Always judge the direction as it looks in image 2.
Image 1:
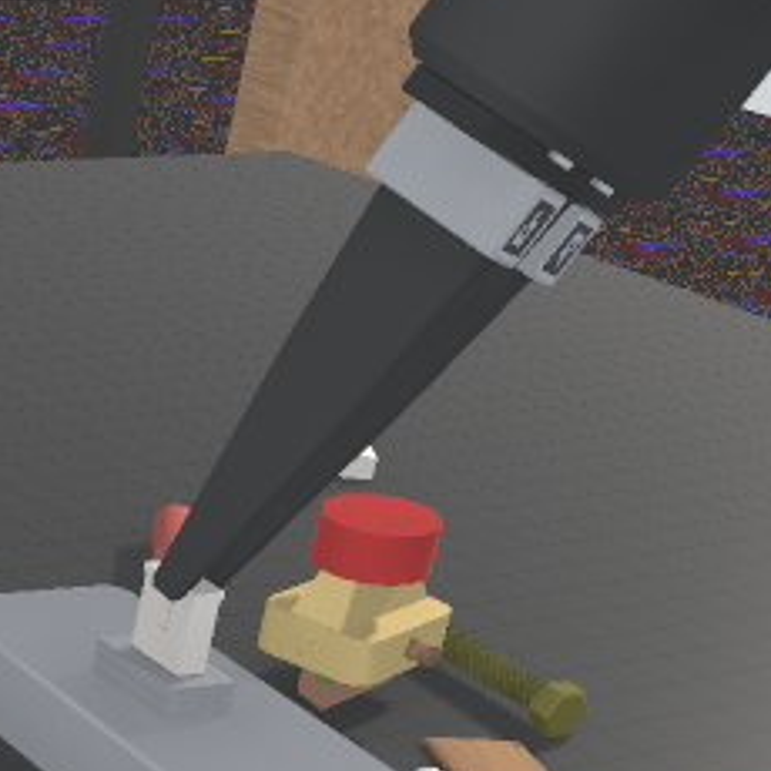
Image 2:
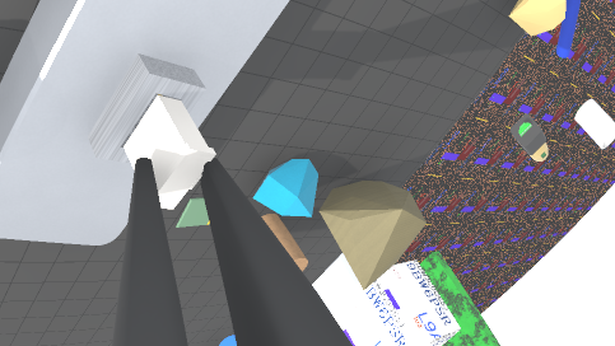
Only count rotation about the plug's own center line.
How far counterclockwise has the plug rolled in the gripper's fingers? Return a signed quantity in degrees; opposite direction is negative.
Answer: -28

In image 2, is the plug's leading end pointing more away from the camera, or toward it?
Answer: Away

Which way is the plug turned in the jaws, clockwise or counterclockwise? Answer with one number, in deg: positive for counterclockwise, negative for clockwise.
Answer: -28
